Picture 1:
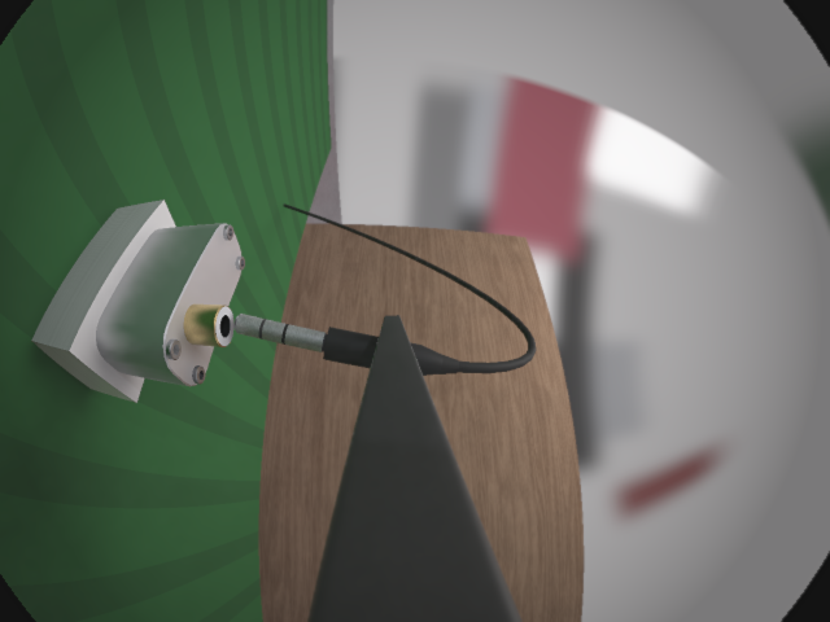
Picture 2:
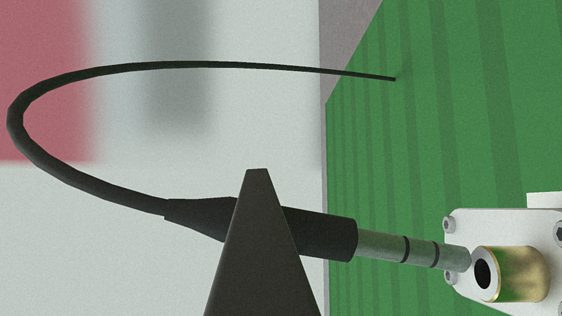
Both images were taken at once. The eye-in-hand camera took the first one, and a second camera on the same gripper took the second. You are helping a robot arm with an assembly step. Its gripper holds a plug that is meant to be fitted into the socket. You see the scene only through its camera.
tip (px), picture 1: (237, 322)
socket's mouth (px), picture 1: (225, 326)
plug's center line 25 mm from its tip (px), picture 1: (310, 339)
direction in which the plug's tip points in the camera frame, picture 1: [-0.97, -0.20, -0.16]
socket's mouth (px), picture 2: (482, 273)
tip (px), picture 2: (465, 260)
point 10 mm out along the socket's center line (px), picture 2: (441, 273)
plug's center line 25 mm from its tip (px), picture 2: (369, 243)
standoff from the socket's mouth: 0.2 cm
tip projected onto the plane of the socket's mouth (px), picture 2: (474, 260)
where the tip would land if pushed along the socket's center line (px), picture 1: (231, 322)
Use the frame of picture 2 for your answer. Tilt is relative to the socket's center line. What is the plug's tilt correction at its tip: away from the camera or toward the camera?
The tip needs 6° toward the camera.
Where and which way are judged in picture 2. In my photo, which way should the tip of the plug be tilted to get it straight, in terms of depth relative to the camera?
Toward the camera
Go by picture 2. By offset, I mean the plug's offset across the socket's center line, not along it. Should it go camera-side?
Yes.
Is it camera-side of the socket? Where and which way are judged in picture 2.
No.
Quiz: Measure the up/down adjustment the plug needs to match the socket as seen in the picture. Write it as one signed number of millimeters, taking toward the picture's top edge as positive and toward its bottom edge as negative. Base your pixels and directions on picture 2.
-3 mm
